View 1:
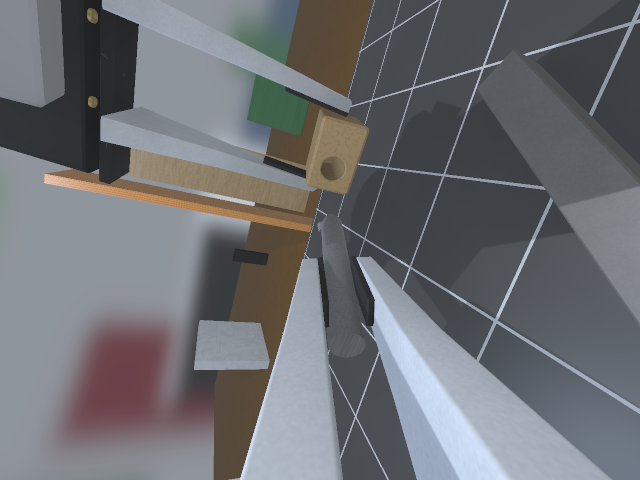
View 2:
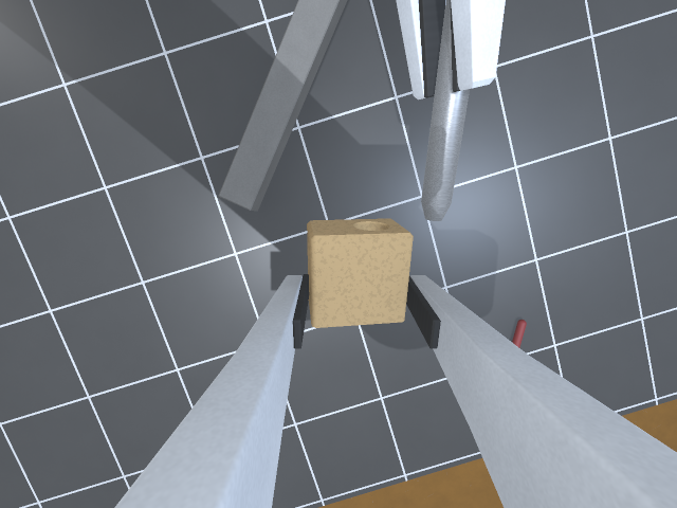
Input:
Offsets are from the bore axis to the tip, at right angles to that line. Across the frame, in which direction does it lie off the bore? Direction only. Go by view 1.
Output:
left
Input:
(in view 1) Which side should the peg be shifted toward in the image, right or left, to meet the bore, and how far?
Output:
Right, 7.0 mm
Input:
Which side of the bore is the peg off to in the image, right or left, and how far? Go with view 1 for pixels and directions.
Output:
Left, 7.0 mm
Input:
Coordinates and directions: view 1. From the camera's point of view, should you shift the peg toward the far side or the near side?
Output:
The near side
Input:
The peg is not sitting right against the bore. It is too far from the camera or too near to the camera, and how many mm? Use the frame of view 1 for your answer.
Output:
Too far from the camera, by 27.9 mm.
